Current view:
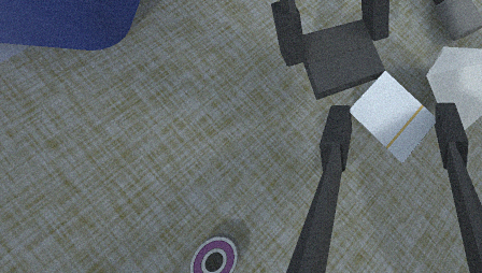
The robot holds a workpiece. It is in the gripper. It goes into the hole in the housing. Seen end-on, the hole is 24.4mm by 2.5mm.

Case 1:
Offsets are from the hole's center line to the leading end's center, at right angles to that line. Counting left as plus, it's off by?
-5.6 mm
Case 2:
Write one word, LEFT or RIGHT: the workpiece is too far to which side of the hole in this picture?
RIGHT
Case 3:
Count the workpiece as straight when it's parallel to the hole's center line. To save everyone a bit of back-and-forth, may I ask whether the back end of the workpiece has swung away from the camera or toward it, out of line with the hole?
Away
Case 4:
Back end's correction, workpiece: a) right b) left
b
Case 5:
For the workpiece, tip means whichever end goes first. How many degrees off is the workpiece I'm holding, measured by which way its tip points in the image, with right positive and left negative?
-24°
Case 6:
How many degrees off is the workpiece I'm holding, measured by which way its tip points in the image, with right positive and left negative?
-24°
